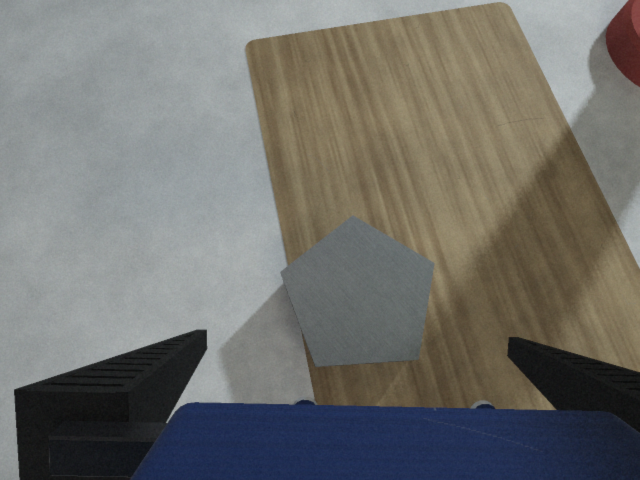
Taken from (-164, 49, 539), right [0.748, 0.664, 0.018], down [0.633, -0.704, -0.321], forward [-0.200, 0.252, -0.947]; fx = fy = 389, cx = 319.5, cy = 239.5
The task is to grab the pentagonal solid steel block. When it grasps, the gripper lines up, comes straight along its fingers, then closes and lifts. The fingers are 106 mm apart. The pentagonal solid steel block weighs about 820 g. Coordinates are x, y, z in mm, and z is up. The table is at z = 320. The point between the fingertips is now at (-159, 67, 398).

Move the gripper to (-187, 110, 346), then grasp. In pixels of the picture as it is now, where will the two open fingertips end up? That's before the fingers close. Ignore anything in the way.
(257, 245) and (460, 251)

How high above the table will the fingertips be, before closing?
26 mm

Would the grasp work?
No.

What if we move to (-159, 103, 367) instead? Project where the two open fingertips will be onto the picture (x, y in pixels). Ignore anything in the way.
(284, 282) and (519, 288)

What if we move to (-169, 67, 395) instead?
(190, 320) and (480, 327)
